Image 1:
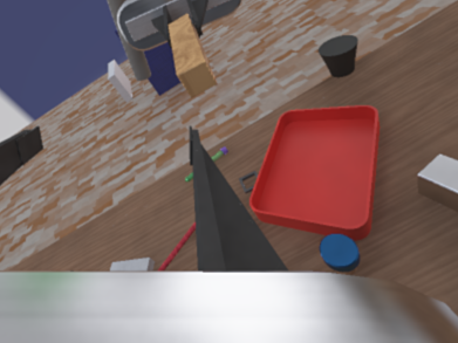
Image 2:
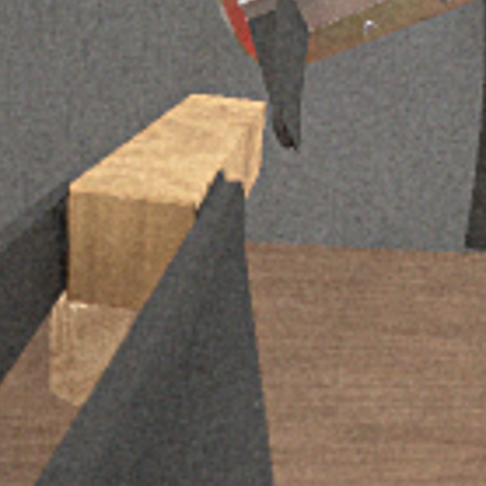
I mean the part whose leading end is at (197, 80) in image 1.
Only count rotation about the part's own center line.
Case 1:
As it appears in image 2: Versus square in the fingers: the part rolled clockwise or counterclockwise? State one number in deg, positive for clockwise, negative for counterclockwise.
7

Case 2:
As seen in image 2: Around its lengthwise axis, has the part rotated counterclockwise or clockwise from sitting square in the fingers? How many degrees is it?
7 deg clockwise

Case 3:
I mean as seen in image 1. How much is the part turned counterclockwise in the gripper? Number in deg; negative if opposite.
7
